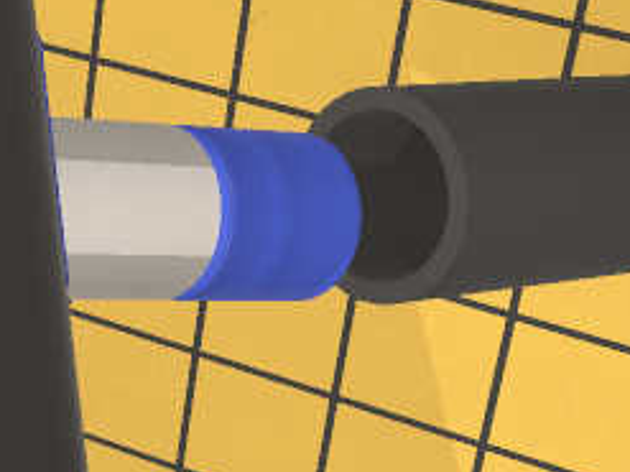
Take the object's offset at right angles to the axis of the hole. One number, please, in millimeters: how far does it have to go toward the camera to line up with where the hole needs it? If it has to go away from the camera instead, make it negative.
-4 mm
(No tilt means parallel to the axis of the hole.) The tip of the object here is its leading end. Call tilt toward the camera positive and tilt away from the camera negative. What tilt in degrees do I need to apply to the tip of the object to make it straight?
-2°
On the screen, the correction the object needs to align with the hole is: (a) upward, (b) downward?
(a) upward
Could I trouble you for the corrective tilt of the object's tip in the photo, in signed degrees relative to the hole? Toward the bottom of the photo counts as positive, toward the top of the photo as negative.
-5°
